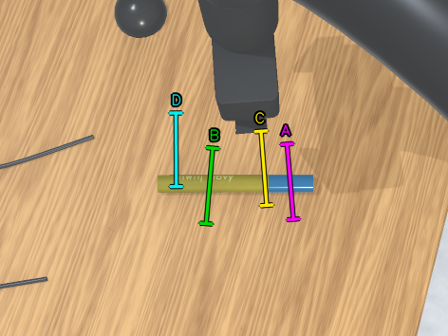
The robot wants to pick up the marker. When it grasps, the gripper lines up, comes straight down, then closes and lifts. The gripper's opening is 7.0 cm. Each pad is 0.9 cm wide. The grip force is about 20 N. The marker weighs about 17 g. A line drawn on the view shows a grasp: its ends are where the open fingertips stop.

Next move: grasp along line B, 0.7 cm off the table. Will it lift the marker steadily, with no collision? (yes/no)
yes
